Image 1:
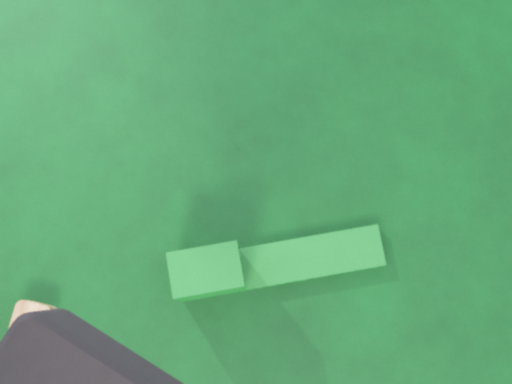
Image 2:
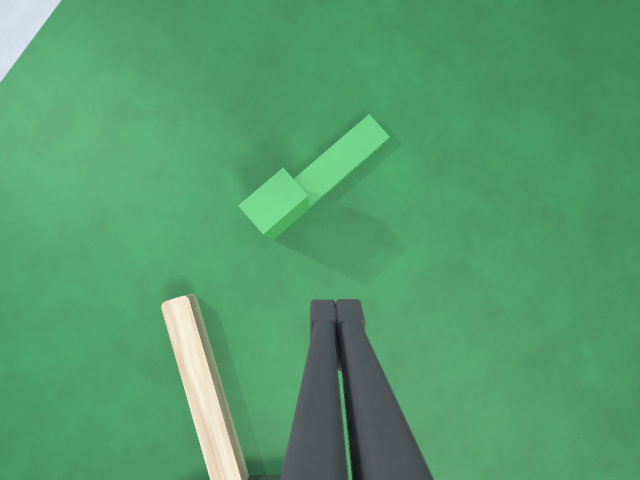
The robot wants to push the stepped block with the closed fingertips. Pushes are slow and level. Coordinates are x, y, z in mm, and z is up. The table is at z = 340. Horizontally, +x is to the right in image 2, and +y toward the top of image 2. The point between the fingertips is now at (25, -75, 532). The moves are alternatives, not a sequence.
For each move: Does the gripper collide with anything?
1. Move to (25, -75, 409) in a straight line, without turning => No.
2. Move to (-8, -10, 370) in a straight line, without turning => Yes.
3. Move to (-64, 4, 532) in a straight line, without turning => No.
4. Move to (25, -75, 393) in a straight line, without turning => No.
